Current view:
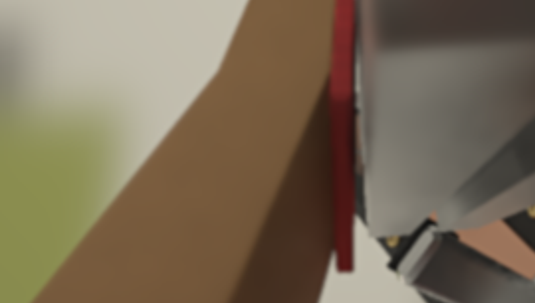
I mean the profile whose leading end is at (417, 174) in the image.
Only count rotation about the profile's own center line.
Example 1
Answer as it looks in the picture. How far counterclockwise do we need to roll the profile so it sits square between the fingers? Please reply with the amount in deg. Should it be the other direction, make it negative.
-5
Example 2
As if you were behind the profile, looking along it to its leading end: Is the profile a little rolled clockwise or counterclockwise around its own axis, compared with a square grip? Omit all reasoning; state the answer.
Counterclockwise
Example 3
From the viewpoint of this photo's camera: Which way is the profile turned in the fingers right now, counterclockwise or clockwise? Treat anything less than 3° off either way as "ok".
Counterclockwise
